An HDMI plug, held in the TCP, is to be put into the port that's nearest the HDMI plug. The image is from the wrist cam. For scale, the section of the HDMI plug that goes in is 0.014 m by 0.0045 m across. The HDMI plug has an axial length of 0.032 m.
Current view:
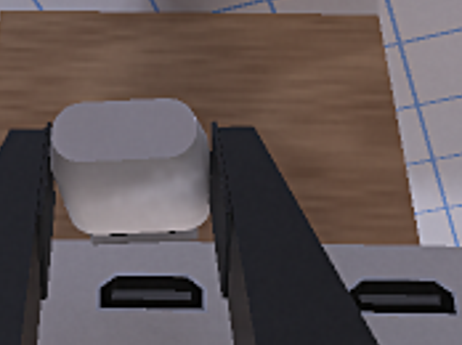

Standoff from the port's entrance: 12.9 mm
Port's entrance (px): [151, 292]

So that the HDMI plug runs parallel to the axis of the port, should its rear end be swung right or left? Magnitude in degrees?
4° right

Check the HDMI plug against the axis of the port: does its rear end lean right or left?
Left

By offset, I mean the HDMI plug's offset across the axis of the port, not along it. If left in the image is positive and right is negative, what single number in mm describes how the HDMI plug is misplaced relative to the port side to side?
+1.2 mm

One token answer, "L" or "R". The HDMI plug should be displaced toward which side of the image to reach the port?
R
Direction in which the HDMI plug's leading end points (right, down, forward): [0.09, 0.46, 0.88]
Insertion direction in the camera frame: [0.01, 0.64, 0.76]
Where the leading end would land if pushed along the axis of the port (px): [143, 275]

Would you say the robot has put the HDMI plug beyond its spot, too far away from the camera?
Yes
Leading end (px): [144, 227]

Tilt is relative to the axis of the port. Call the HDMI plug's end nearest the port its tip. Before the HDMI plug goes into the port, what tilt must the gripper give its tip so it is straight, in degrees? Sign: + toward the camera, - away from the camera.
+13°

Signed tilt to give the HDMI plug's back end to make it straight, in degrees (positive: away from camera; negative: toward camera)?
+13°
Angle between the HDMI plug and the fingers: 55°
